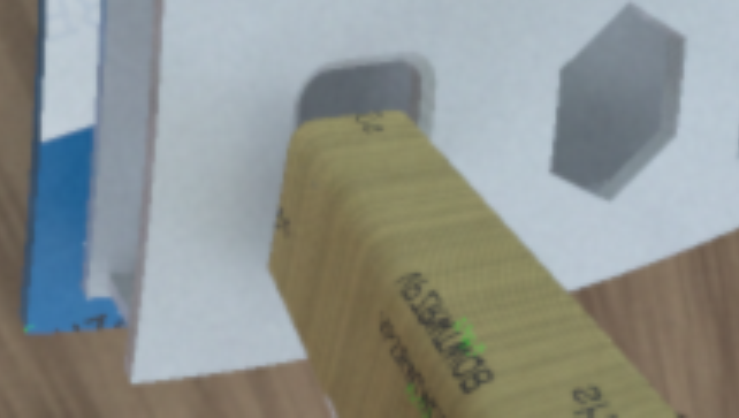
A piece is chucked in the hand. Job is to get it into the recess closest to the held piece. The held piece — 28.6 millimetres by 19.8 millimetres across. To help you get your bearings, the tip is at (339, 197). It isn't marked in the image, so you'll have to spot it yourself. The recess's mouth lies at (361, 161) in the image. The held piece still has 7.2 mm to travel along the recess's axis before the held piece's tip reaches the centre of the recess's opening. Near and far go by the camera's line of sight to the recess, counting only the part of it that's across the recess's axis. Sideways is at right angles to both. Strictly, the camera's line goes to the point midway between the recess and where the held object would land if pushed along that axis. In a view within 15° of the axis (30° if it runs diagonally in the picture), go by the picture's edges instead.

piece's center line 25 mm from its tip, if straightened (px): (418, 251)
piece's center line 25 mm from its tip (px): (395, 283)
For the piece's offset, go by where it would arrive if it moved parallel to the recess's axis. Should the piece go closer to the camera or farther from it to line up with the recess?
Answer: Farther
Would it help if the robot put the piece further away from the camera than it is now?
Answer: Yes
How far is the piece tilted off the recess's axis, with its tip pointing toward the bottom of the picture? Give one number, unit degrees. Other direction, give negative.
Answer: -12
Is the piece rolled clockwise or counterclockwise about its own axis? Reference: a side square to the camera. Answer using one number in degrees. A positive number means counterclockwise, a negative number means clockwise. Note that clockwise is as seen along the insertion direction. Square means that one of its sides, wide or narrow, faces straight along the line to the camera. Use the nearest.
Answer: -36
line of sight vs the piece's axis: 36°
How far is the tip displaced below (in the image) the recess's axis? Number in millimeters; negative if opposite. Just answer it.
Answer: 6
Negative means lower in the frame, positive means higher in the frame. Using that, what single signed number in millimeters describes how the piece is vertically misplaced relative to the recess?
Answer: -6 mm
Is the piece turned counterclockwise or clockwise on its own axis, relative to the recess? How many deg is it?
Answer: 1° counterclockwise
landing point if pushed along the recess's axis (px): (319, 183)
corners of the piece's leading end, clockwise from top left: (293, 122), (410, 109), (379, 263), (266, 278)
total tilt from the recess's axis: 12°
